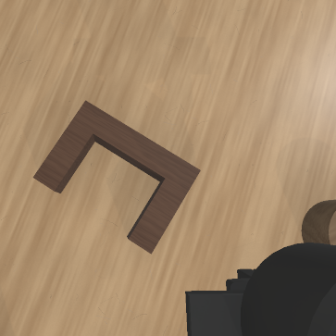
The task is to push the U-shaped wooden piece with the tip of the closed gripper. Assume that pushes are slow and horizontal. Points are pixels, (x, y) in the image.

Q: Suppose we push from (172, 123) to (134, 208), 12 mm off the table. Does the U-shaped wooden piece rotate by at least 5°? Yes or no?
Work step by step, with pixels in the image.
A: In the image, it goes mostly down.
The center of mass is at (122, 167).
The push's line passes right of the center of mass.
Pushing down, right of the center of mass, turns it clockwise.
Answer: Yes
